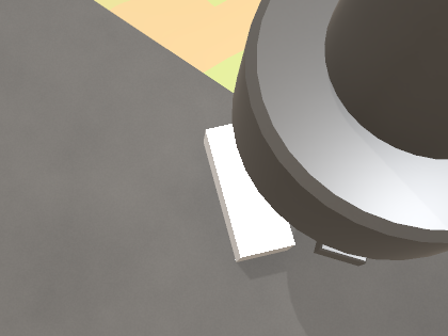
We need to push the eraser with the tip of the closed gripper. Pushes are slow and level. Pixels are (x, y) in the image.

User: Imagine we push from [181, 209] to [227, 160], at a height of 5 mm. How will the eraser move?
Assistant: It slides, and turns clockwise by about 30° (seen from above).
